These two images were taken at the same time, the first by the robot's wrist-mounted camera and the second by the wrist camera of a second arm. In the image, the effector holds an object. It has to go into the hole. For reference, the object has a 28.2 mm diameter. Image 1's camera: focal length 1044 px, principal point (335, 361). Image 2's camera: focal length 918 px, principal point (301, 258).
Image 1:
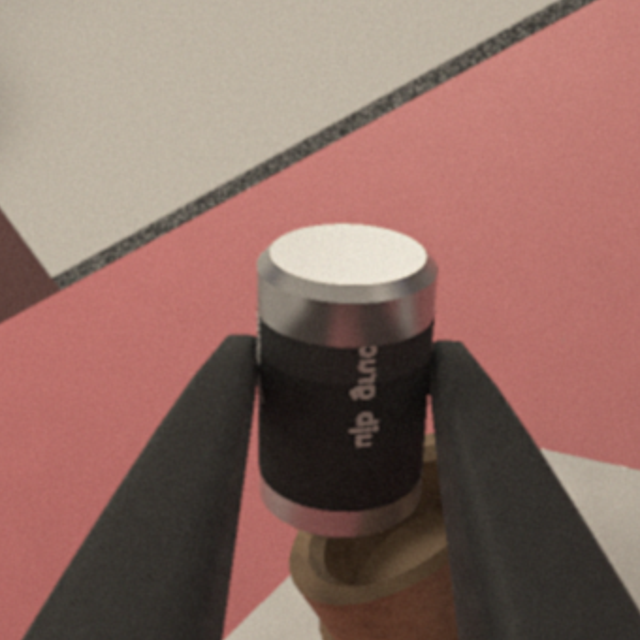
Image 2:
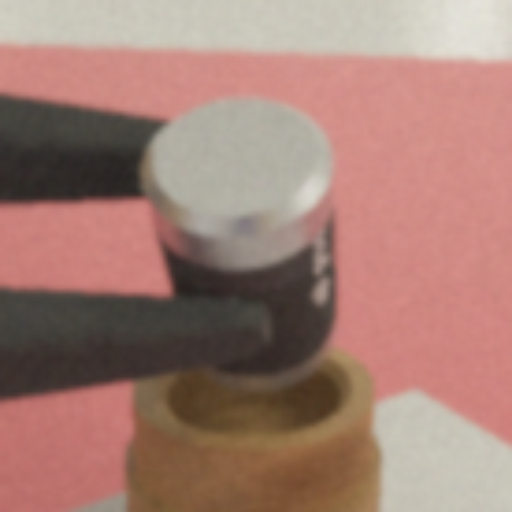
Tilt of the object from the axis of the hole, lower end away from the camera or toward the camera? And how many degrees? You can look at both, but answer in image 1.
away, 12°
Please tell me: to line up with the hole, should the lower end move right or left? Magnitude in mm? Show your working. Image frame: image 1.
Lower end at (339, 495), hole at (395, 511)
Gap along the axis ≈ 7.2 mm
Pushed straight in, it lands at (359, 525)
Its miss has a component of 38.0 px left
Scale that way ≈ 5.67 px/mm
Offset = 38.0 / 5.67 = 6.7 mm
Answer: right, 6.7 mm
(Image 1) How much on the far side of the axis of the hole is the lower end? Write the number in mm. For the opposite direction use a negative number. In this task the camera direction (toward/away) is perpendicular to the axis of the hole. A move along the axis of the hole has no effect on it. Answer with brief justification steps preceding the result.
Image 1: lower end at (339, 495), hole at (395, 511)
Image 2: lower end at (262, 330), hole at (254, 383)
Let g be the gap along the axis, d the offset away from image 1's camera, and s the offset to the right in image 1
s ≈ -6.7 mm
In image 1 it looks 7.6 mm out along the axis: 0.86 g + 0.51 d + 0.01 s = 7.6
In image 2 it looks 1.5 mm across the axis (right is positive): 0.98 d + 0.2 s = 1.5
Solving: g = 7.2 mm, d = 2.9 mm
Answer: 2.9
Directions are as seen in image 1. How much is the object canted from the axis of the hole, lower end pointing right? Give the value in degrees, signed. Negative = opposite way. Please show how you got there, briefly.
Lower end at (339, 495)
30 mm back along its center line: (344, 343)
If it were straight, that would be at (249, 361)
The difference has a component of 89.2 px right
At about 6.14 px/mm, that's 89.2 / 6.14 = 14.5 mm
Its tail end leans asin(14.5 / 30) = 29° that way, so its lower end points left
Answer: -29
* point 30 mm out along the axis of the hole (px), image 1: (309, 378)
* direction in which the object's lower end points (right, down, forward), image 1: [-0.03, 0.88, 0.48]
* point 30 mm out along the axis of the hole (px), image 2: (253, 225)
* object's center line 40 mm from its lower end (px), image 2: (239, 181)
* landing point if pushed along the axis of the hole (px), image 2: (262, 365)
